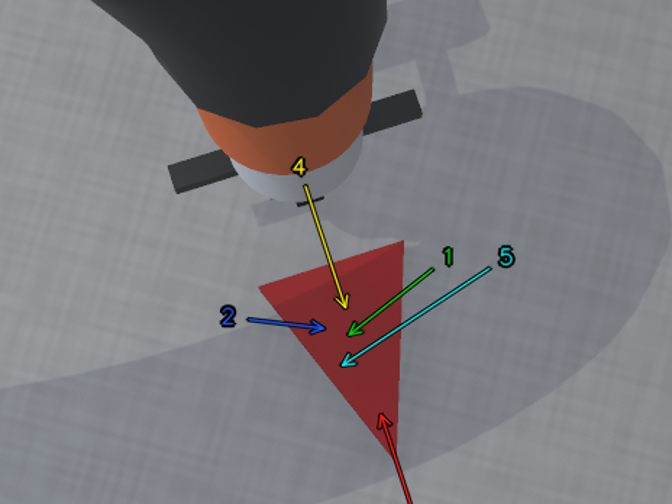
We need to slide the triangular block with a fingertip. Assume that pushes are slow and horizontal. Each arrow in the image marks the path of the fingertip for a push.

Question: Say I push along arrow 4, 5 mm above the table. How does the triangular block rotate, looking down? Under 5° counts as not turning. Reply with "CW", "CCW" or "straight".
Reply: straight
